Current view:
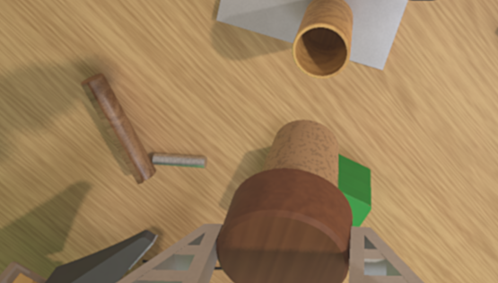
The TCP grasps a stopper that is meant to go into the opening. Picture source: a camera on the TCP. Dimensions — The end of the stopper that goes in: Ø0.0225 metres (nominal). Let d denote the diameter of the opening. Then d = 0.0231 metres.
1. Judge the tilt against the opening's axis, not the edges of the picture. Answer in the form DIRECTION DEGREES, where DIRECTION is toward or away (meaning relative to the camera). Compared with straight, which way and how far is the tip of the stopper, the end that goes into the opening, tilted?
toward 8
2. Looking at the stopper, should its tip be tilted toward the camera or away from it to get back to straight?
away
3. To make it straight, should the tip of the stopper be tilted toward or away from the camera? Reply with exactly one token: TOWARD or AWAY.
AWAY
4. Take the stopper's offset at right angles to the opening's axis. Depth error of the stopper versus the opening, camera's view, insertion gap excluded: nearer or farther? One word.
farther
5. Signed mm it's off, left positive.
-2.1 mm
